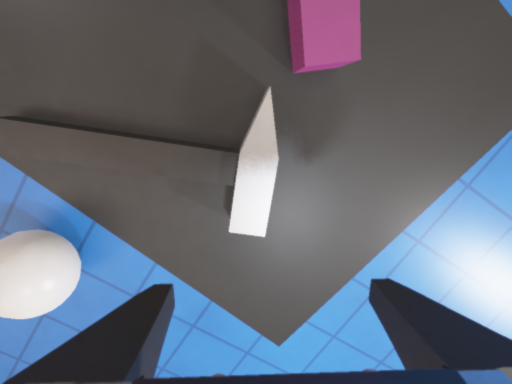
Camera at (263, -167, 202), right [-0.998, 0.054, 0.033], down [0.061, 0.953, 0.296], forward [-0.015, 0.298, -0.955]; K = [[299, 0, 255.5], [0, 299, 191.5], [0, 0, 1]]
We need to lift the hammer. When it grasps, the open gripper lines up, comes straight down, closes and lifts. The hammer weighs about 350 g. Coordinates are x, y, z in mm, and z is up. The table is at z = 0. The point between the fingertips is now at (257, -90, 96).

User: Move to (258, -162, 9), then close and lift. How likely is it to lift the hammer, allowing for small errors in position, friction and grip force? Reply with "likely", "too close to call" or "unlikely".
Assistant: too close to call

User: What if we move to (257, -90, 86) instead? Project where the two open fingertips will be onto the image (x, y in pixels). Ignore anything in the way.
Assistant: (179, 280) and (360, 275)

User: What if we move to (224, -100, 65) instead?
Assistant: (250, 235) and (410, 232)

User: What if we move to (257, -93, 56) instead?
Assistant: (190, 243) and (340, 240)

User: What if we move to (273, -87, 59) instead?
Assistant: (160, 258) and (312, 255)
